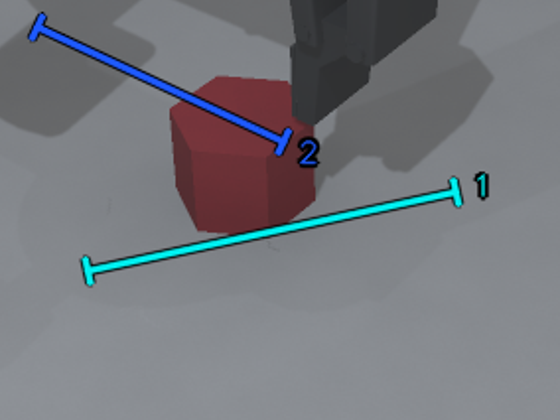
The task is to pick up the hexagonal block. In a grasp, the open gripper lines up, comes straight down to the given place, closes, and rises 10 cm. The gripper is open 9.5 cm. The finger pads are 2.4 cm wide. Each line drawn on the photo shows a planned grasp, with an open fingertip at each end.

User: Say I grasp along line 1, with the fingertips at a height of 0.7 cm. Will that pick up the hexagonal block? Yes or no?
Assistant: No
